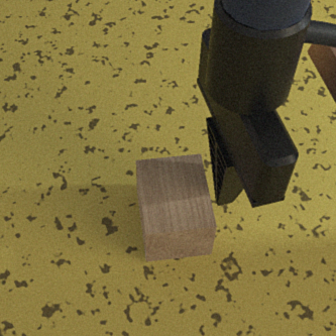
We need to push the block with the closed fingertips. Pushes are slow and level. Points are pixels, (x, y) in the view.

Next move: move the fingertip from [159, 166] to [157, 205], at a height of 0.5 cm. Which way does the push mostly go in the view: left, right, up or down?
down

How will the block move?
It slides, and turns counterclockwise by about 10° (seen from above).
